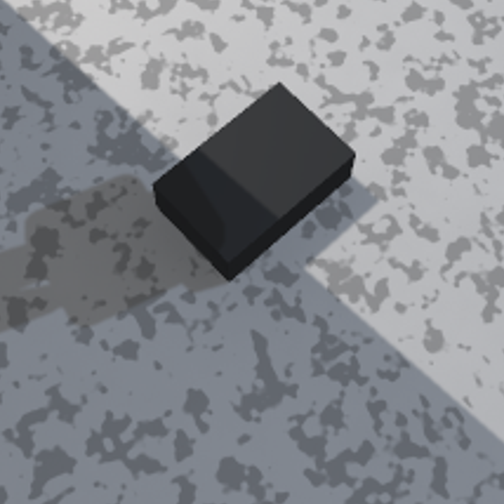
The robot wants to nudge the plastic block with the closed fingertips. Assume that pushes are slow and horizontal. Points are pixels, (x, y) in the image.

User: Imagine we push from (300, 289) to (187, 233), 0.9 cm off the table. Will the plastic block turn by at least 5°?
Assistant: Yes
